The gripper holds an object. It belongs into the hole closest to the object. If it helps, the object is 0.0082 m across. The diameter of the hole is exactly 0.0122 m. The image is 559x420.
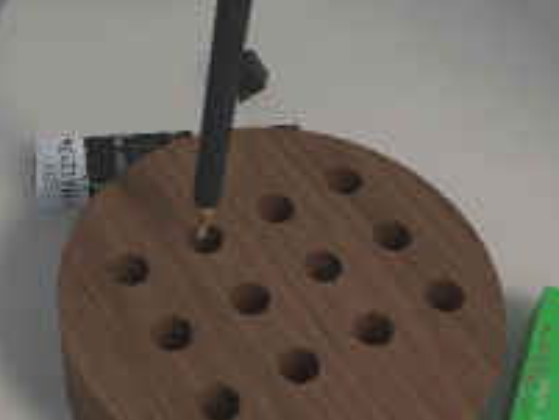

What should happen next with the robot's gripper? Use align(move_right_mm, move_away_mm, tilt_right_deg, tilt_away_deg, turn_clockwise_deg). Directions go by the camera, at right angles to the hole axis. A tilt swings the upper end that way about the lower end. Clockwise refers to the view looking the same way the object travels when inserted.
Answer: align(1.1, 1.4, -2, 1, 0)

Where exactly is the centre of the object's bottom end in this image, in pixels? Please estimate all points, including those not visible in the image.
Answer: [200, 238]

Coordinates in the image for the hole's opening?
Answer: [204, 238]

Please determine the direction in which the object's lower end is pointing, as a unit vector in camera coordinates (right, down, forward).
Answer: [-0.08, 0.59, 0.80]

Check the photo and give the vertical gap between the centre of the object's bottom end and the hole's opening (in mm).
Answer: 1 mm

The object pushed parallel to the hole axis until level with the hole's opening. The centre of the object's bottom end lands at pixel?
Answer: [200, 241]

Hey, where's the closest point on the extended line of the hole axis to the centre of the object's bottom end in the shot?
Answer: [204, 235]
